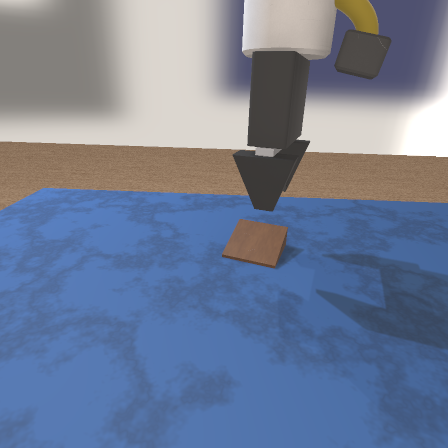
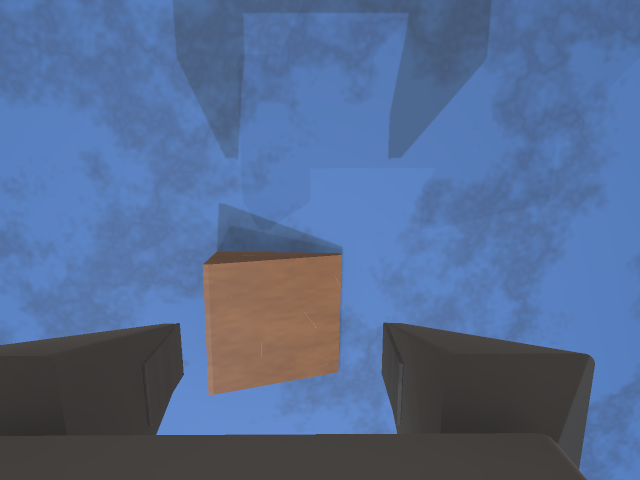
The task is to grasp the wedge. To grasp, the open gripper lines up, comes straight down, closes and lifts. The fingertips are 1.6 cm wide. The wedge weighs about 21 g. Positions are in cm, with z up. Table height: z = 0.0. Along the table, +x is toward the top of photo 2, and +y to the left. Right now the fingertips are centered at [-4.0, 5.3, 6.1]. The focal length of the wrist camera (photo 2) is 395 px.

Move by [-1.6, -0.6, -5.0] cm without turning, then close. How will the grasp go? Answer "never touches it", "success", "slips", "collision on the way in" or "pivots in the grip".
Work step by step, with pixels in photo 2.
Open fingertips: [240, 328] and [376, 328]
Their height above the table: 1.1 cm
Way in: a finger hits the wedge at [228, 322].
Answer: collision on the way in
